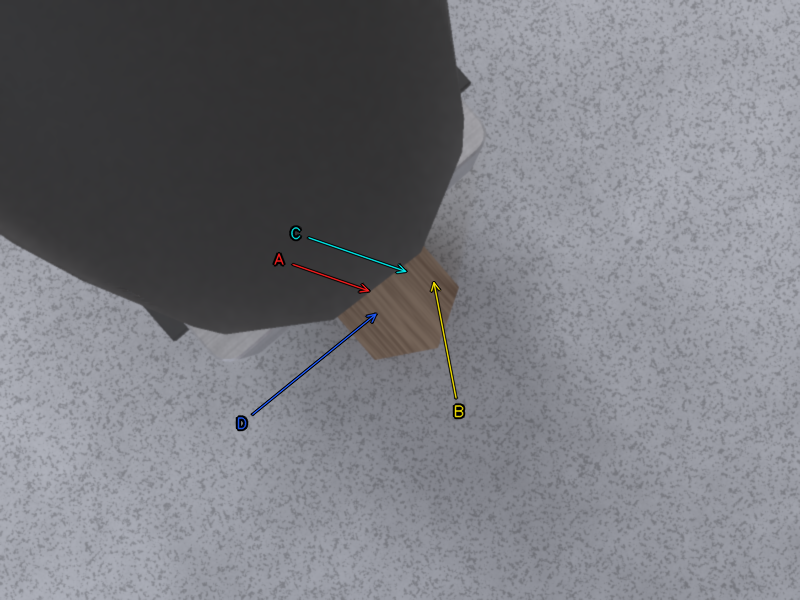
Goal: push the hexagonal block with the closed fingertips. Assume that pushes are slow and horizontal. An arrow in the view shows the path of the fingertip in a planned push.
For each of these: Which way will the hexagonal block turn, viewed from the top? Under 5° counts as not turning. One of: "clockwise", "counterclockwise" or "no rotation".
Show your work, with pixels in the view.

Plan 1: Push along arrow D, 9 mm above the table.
Center of mass: (395, 299)
Path: (252, 414) to (375, 314)
Looking along the push, its line passes 1 mm left of the center of mass.
That leaves almost no lever to turn it.
Answer: no rotation
